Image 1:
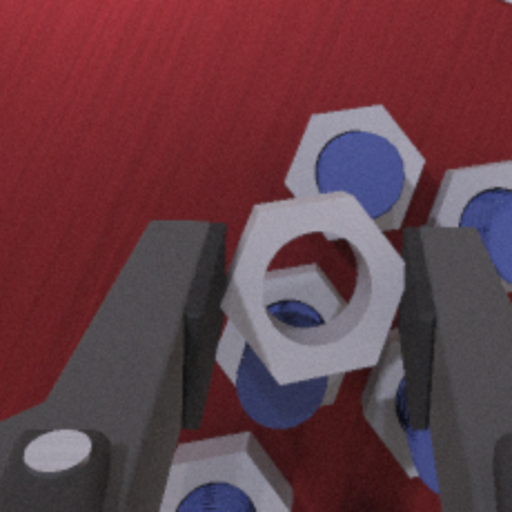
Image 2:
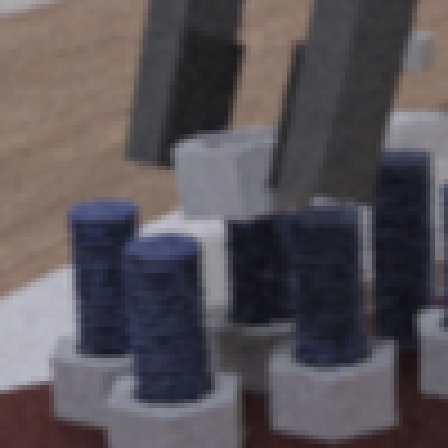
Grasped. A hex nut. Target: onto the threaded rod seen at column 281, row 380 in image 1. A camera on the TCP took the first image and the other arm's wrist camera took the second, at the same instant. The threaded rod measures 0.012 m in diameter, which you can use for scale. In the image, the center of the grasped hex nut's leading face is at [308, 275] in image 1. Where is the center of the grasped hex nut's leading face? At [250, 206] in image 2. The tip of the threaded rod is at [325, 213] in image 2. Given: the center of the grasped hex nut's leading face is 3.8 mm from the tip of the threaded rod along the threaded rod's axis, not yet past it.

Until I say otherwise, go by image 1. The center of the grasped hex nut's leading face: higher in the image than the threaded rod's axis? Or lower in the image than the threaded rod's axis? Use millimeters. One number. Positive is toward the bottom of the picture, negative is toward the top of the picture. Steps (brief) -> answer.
Leading end at [308, 275], threaded rod at [281, 380]
Gap along the axis ≈ 3.8 mm
Pushed straight on, it lands at [308, 271]
Its miss has a component of 109.3 px toward the top of the picture
Scale that way ≈ 8.21 px/mm
Offset = 109.3 / 8.21 = 13.3 mm
Answer: -13.3

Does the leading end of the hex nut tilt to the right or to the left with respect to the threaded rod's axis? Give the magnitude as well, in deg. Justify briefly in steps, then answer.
Leading end at [308, 275]
10 mm back along its center line: [317, 287]
If it were straight, that would be at [307, 286]
The difference has a component of 10.4 px to the right
At about 8.7 px/mm, that's 10.4 / 8.7 = 1.2 mm
Its back end leans asin(1.2 / 10) = 7° that way, so its leading end points to the left
Answer: left, 7°

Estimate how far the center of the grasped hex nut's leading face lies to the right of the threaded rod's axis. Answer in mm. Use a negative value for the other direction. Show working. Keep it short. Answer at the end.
Leading end at [308, 275], threaded rod at [281, 380]
Gap along the axis ≈ 3.8 mm
Pushed straight on, it lands at [308, 271]
Its miss has a component of 24.3 px to the right
Scale that way ≈ 7.85 px/mm
Offset = 24.3 / 7.85 = 3.1 mm
Answer: +3.1
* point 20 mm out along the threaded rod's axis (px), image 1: [274, 426]
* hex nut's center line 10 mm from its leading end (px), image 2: [241, 140]
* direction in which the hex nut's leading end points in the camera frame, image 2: [0.11, 0.97, 0.20]
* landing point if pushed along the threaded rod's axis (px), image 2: [251, 231]
